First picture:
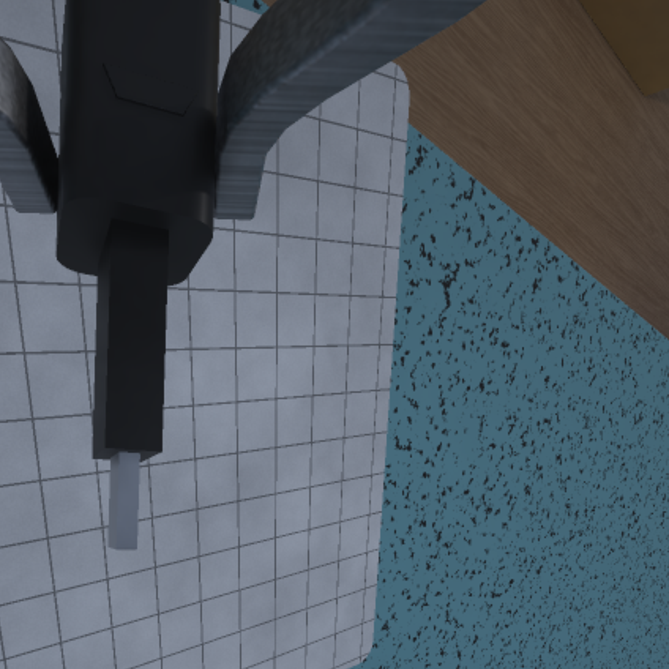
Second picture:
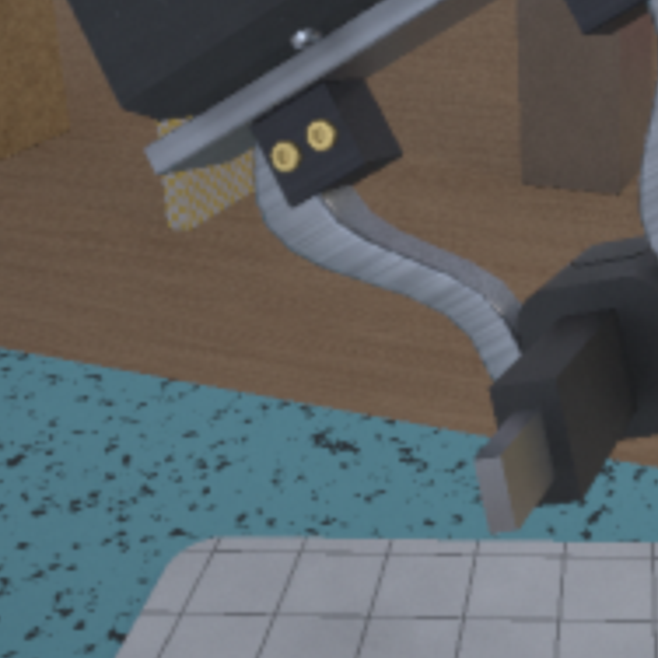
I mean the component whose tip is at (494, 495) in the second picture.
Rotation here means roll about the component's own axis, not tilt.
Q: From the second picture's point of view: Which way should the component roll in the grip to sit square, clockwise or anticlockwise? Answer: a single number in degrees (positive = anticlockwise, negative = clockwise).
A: +17
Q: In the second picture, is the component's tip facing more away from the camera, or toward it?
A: toward
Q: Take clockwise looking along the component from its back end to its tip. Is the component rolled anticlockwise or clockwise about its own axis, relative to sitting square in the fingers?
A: anticlockwise
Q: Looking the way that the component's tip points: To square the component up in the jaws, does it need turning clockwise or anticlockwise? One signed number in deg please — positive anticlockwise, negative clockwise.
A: -17
